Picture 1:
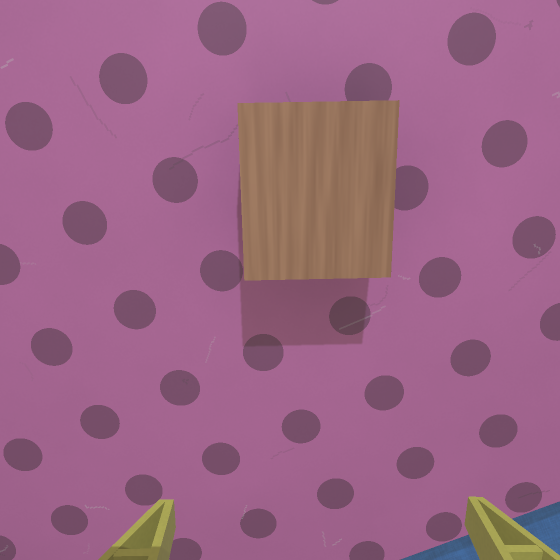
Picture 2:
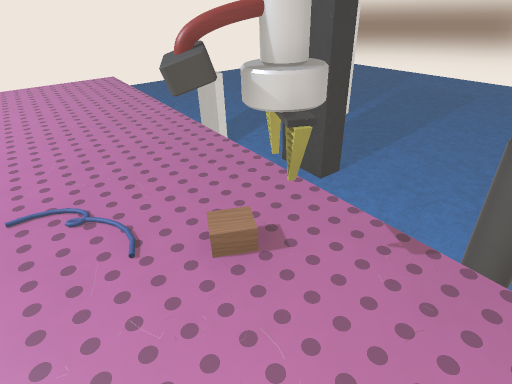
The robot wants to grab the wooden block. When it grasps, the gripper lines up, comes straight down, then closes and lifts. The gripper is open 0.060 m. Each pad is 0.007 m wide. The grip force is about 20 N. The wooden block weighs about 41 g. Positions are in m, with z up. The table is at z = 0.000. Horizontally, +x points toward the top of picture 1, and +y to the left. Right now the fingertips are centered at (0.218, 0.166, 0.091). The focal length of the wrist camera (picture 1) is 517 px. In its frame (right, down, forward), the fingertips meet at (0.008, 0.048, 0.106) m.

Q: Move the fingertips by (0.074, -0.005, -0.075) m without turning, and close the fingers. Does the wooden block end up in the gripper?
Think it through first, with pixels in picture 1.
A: Open fingertips: (220, 130) and (418, 130)
Their height above the table: 0.016 m
Way in: clear.
The fingers overlap it by 0.015 m from their tips.
Width at the pads: 0.043 m
Once gripped, the pads press on it head-on.
Weight: about 41 g
Center of mass: (313, 188), 0.017 m horizontally from the middle of where it's gripped
The pads can hold that.
Answer: Yes.

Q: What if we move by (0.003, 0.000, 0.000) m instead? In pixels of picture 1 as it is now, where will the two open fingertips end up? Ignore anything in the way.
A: (174, 501) and (467, 499)

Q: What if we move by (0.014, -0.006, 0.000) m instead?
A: (198, 454) and (501, 452)

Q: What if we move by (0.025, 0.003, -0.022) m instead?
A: (170, 354) and (428, 353)

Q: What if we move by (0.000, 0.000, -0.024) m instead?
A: (192, 443) and (431, 441)

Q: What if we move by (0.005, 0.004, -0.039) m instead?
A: (184, 394) and (402, 393)
